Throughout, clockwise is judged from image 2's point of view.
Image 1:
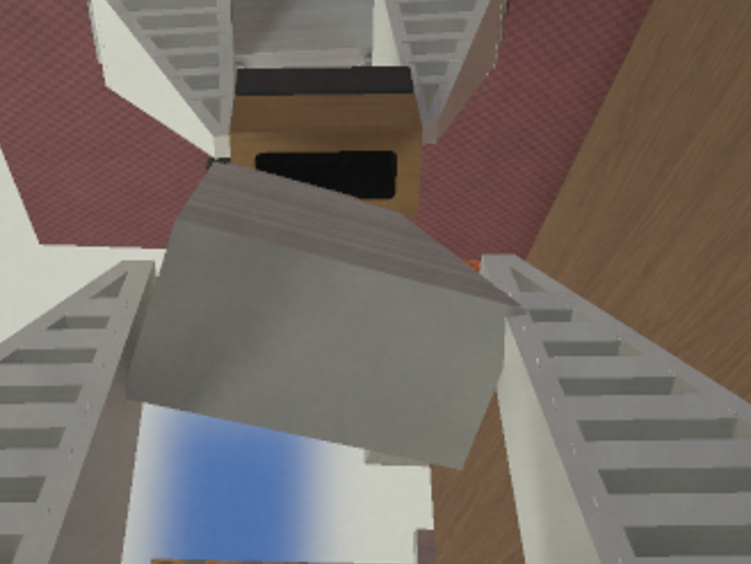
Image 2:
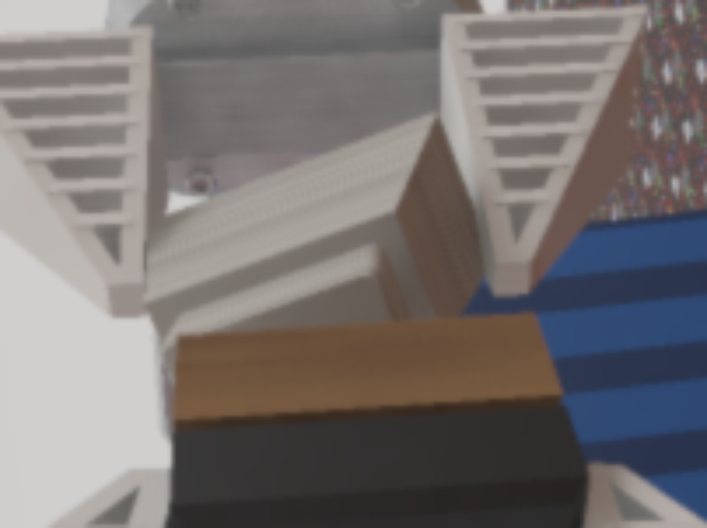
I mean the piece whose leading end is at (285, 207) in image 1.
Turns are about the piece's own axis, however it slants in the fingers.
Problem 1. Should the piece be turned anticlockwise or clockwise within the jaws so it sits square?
clockwise

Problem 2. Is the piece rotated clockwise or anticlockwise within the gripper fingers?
anticlockwise
